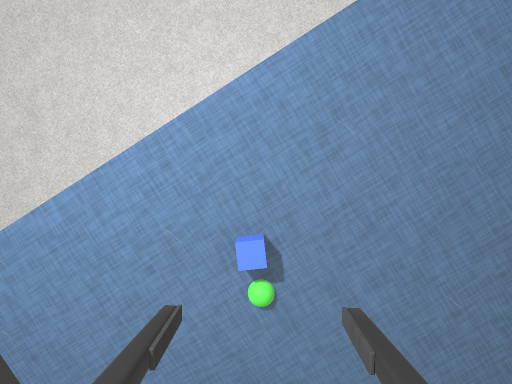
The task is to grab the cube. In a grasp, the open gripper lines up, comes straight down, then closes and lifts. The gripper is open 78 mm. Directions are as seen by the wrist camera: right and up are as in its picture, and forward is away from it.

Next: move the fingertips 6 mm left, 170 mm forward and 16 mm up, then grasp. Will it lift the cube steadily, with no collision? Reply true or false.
false
